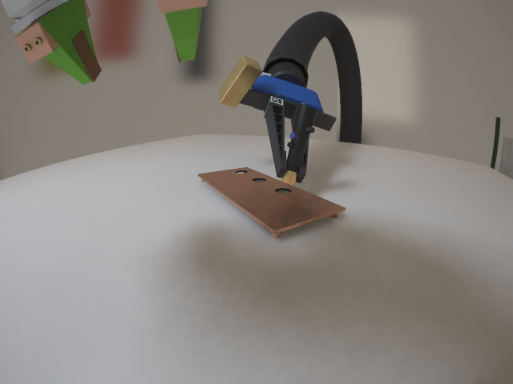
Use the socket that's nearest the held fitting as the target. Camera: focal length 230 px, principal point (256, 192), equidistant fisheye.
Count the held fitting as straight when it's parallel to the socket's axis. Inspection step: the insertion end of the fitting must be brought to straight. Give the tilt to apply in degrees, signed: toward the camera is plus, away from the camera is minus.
-13°
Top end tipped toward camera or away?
away
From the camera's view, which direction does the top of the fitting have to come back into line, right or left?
Left
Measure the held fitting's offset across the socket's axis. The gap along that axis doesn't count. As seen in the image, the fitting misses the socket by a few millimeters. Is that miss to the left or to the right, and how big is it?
To the right, 3.9 mm
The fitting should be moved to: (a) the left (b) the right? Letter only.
a
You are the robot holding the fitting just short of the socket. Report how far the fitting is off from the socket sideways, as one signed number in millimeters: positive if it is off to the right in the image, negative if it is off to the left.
+3.9 mm
